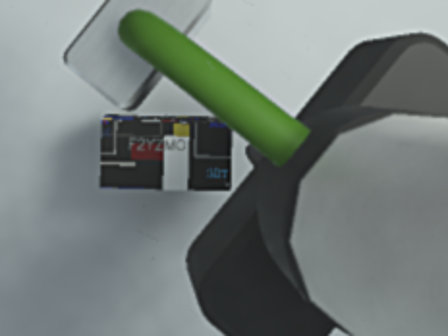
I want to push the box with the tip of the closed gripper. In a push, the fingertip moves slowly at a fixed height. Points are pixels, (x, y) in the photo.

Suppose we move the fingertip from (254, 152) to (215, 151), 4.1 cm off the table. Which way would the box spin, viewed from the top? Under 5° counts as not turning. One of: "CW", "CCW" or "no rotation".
no rotation
